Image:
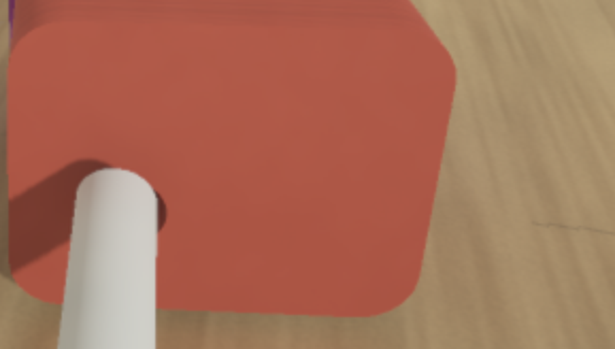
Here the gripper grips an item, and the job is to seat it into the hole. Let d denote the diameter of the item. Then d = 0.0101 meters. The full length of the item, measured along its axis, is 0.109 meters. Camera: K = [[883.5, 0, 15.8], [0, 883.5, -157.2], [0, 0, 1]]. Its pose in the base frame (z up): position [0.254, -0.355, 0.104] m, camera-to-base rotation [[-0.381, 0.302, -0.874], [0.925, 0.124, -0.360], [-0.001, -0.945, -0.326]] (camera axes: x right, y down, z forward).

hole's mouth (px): x=127, y=213
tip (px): x=116, y=200
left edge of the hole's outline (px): x=89, y=215
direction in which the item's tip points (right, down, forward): [0.15, -0.37, 0.92]
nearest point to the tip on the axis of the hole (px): x=130, y=239
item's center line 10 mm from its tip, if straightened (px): x=120, y=261
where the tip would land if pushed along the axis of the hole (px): x=114, y=174
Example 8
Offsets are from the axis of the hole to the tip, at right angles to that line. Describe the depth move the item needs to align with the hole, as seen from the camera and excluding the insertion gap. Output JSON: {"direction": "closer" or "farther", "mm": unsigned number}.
{"direction": "farther", "mm": 6.3}
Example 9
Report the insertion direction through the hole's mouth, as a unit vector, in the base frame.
[-0.94, -0.33, 0.00]
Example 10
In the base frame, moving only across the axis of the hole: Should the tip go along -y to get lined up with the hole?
no
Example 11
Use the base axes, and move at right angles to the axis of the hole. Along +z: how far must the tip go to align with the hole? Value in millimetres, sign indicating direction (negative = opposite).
-6.1
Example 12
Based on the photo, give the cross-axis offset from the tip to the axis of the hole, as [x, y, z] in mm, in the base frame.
[-0.7, 1.9, -6.1]
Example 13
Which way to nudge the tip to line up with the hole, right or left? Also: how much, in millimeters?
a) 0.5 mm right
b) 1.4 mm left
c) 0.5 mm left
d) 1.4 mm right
d
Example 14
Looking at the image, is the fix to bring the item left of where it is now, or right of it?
The fix is to bring it right.
